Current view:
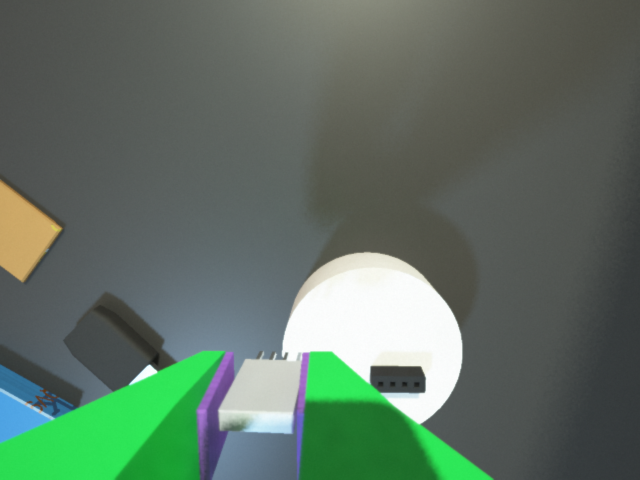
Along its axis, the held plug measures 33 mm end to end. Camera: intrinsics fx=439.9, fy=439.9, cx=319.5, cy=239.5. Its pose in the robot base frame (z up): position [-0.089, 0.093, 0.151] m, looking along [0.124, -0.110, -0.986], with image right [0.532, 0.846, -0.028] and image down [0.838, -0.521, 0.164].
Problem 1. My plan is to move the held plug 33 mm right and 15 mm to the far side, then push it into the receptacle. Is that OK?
Not yet. Tilt the held plug's tail end 2° right, pivoting on its leading end. Then make that move, and slide it straight in.

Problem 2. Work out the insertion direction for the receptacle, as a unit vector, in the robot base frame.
[0.00, 0.00, -1.00]

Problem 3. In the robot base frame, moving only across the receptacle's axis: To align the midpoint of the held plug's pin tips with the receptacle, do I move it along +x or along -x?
+x

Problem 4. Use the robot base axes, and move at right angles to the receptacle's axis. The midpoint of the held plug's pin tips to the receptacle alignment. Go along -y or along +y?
+y

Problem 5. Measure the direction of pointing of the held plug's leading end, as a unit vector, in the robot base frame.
[0.02, 0.03, -1.00]
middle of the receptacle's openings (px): (398, 384)
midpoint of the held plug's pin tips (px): (280, 353)
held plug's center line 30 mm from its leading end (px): (258, 414)
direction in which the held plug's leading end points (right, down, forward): [0.06, -0.16, 0.98]
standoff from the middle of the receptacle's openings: 8 mm
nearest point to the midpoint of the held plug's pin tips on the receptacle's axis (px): (403, 398)
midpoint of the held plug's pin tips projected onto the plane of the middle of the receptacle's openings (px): (283, 341)
